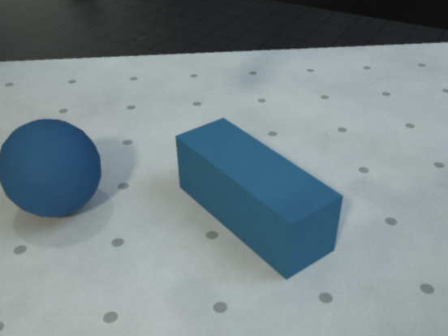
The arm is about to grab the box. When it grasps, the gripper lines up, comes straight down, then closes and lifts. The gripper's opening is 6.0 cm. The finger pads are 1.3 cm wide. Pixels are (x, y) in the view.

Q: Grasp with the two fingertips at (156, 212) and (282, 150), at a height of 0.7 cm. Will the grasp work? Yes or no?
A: Yes
